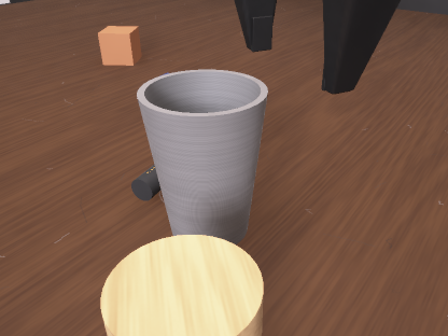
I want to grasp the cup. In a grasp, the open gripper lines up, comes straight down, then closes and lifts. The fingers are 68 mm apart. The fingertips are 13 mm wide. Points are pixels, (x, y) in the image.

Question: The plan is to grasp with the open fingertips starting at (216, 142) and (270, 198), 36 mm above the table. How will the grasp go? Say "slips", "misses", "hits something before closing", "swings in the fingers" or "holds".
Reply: holds
